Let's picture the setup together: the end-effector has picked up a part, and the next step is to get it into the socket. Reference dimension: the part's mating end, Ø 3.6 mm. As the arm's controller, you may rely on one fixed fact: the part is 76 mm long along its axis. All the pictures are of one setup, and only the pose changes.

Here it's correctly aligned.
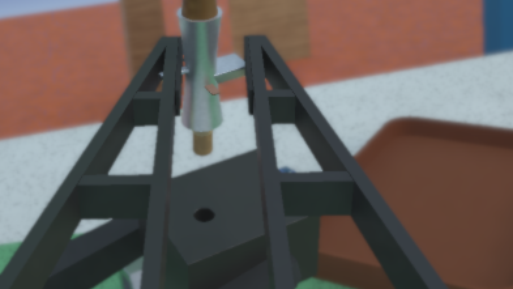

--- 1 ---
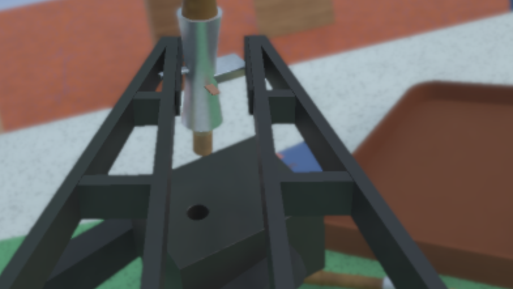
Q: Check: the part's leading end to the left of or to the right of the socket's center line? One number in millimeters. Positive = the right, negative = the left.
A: 2.2
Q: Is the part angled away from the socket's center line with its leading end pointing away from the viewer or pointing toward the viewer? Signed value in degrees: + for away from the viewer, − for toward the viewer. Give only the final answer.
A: -2
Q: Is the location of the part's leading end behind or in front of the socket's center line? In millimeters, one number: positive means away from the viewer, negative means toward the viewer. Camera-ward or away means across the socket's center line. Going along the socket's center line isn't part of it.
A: 8.0
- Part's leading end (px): (202, 150)

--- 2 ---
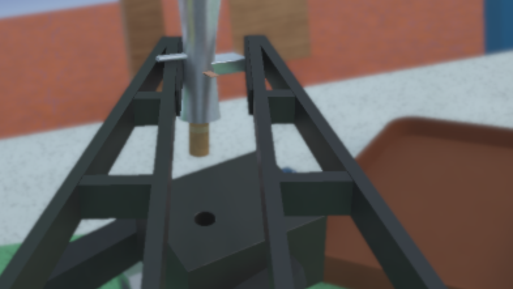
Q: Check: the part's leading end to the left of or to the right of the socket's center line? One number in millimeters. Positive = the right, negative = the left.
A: -0.7
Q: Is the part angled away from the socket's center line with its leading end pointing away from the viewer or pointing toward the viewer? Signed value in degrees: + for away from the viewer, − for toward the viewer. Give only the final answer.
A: -16
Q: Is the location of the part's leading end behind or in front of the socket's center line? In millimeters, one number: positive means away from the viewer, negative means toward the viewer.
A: 1.0
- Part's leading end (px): (199, 153)

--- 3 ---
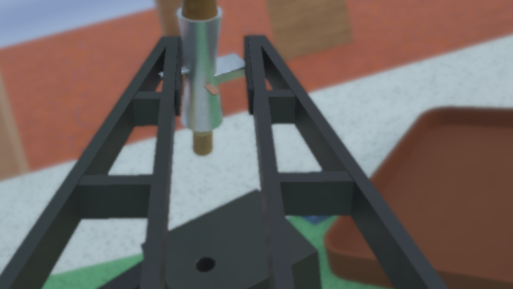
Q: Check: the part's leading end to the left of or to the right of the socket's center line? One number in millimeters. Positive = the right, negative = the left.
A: 3.3
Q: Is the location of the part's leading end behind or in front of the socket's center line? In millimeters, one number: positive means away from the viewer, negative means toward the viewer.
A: 0.3
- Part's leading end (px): (202, 150)

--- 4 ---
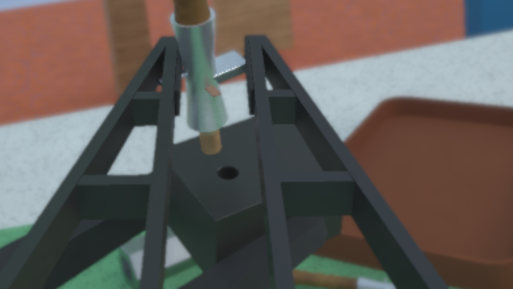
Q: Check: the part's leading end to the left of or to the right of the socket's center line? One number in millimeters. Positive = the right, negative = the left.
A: -3.0
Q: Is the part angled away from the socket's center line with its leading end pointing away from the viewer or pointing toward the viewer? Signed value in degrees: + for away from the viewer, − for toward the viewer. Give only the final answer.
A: 3
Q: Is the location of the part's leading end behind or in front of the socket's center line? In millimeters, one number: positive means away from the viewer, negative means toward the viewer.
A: 0.0
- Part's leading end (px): (211, 148)
